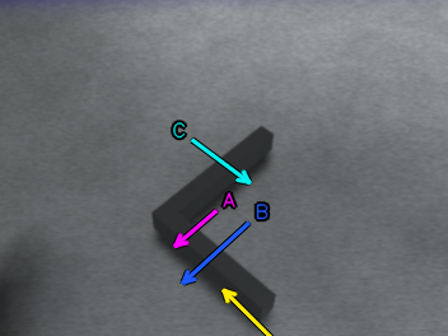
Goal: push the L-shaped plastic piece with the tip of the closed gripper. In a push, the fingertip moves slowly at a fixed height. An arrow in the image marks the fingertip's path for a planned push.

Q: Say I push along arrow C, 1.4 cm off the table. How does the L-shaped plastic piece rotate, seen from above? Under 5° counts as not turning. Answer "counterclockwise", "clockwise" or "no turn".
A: clockwise
